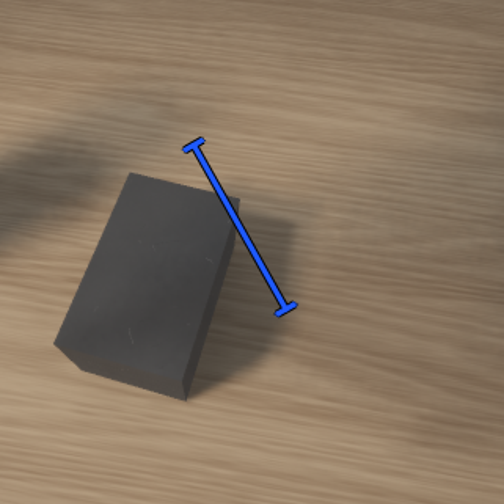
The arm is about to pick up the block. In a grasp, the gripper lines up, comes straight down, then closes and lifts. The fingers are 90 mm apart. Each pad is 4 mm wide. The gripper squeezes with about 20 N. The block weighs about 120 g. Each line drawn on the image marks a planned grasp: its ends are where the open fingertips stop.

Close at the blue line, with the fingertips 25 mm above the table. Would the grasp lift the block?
No.
